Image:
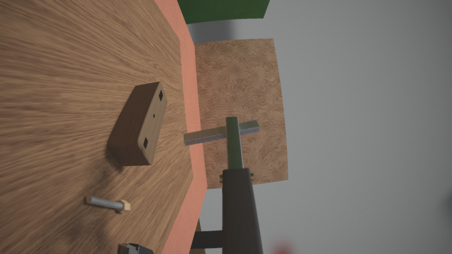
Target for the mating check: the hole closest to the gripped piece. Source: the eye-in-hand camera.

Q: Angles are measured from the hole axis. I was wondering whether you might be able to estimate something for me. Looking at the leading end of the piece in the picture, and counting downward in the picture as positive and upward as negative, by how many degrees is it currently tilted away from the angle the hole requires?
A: +6°
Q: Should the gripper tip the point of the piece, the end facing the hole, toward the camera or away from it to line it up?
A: Away from it
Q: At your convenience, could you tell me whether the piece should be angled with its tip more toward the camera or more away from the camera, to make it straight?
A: Away
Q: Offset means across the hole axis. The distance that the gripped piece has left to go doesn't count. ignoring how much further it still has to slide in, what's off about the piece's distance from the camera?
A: it's too close
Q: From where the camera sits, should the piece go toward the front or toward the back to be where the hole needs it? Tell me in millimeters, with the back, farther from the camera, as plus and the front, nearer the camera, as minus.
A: +3.2 mm
